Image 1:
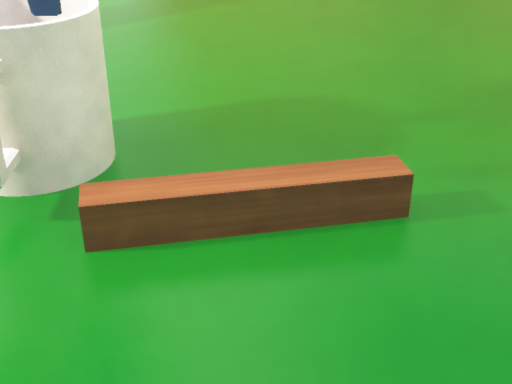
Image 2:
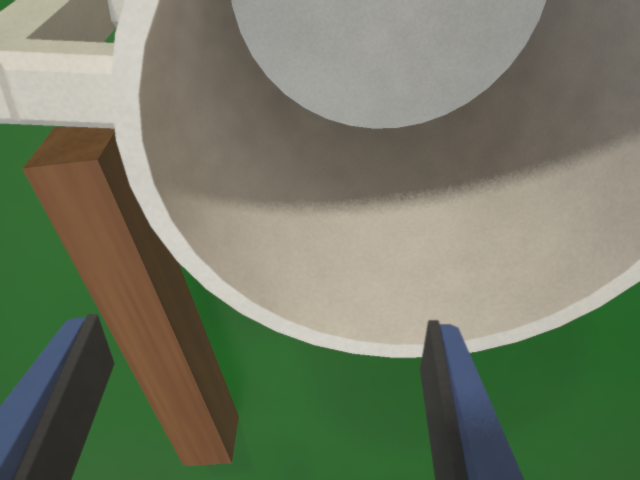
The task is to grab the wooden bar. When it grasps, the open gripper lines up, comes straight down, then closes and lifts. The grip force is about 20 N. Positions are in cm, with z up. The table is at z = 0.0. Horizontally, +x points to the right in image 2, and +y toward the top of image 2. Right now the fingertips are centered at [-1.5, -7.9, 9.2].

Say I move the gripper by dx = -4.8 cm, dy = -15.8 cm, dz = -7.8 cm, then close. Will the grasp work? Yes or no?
Yes

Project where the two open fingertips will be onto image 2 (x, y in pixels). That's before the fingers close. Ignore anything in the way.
[135, 442] and [250, 444]

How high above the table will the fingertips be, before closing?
1.3 cm
